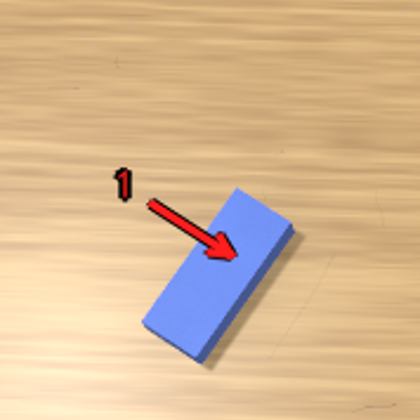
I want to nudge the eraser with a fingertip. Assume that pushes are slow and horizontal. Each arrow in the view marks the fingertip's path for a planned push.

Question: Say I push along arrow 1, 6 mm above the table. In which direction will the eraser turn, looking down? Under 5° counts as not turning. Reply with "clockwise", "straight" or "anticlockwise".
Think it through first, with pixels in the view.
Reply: The push goes from (152, 204) to (230, 254).
In the view, it goes mostly right.
The center of mass is at (219, 276).
The push's line passes above the center of mass.
Pushing right, above the center of mass, turns it clockwise.
Answer: clockwise
